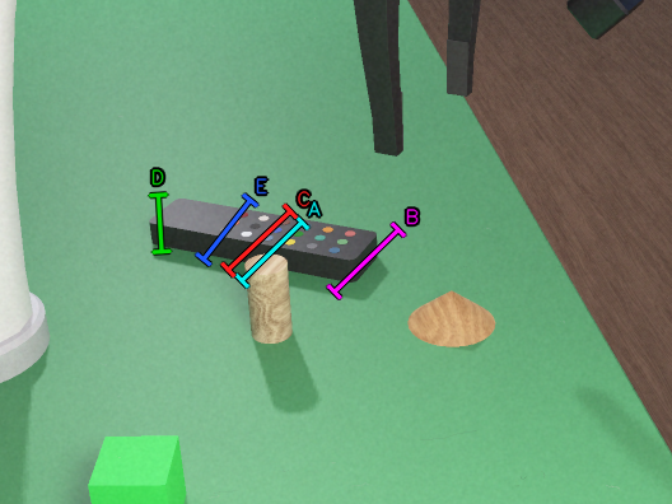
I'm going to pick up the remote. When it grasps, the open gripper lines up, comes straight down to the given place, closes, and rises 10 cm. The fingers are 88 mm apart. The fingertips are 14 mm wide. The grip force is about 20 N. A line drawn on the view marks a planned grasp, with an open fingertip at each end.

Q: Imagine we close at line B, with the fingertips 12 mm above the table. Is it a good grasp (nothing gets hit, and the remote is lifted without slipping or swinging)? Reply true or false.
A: false
